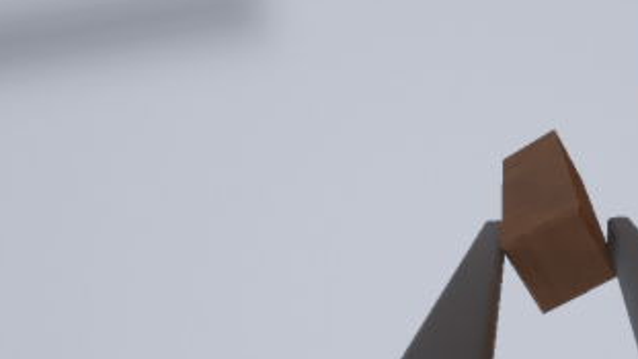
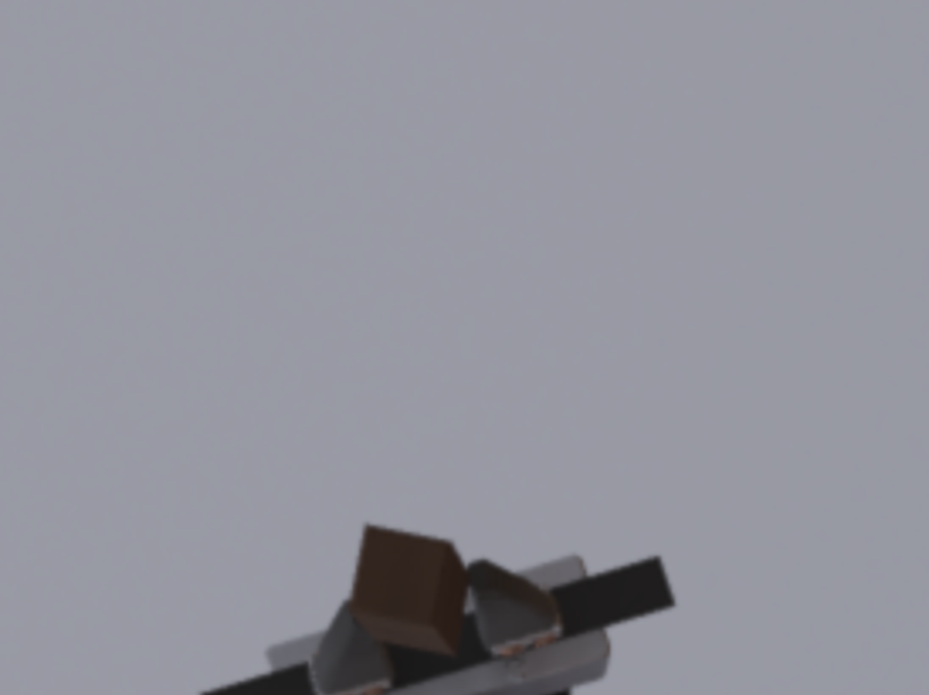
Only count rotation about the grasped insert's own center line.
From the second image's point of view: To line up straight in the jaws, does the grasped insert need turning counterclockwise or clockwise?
counterclockwise
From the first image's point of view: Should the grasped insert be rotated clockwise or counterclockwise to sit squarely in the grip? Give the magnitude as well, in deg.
28° clockwise
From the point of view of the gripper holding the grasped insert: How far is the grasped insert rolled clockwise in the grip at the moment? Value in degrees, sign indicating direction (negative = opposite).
-28
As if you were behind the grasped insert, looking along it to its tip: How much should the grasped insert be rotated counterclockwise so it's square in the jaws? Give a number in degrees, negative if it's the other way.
-28
